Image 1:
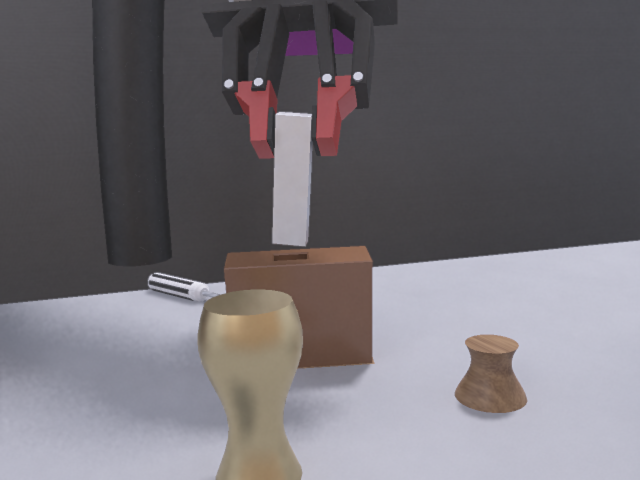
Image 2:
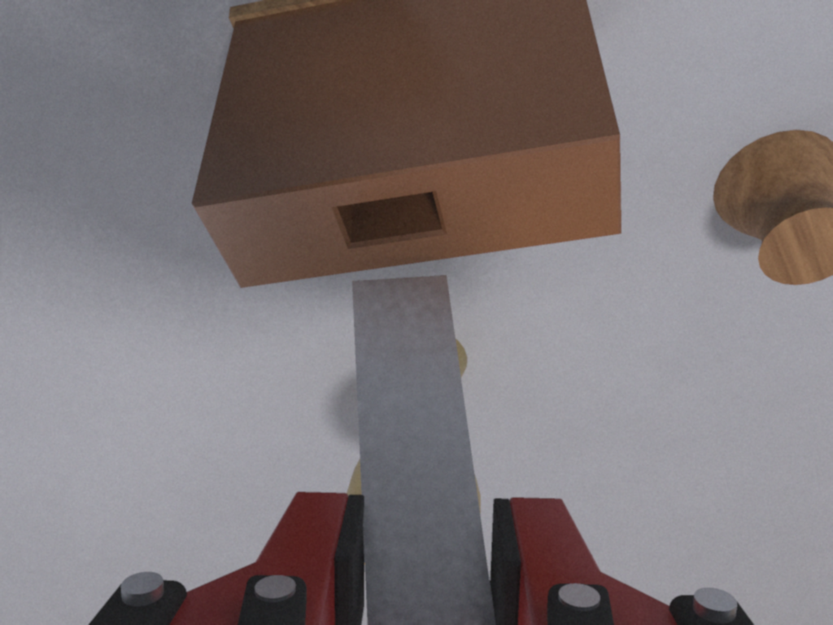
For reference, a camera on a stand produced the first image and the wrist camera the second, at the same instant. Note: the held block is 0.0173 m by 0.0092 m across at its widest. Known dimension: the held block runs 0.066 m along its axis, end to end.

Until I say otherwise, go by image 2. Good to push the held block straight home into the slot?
Not yet. Tilt the held block's tail end 4° left, pivoting on its tip. Roll it 12° counterclockwise, as seen from its tail end. Shift the held block 2 mm left and 8 mm toward the camera. Then guide it straight in.
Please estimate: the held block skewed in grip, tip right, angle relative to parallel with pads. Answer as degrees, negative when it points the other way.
-6
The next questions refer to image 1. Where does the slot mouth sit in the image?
[290, 256]
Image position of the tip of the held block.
[290, 242]
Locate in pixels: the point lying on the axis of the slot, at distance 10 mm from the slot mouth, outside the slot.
[289, 238]
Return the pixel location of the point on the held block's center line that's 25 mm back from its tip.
[292, 195]
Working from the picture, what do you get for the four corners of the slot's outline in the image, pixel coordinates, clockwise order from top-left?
[273, 254], [306, 252], [307, 258], [274, 260]
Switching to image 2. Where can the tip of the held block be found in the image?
[399, 293]
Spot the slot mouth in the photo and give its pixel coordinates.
[390, 221]
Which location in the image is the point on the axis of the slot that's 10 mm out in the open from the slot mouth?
[389, 260]
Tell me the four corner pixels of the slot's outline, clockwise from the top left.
[336, 209], [432, 194], [442, 232], [350, 245]
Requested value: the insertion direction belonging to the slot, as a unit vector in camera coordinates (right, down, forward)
[0.00, -0.78, 0.63]
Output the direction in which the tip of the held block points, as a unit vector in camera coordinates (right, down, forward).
[-0.08, -0.78, 0.62]
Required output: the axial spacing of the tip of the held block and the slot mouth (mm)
11
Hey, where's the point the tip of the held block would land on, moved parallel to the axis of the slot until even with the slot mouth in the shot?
[400, 250]
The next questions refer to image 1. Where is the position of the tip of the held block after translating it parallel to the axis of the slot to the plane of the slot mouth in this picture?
[291, 261]
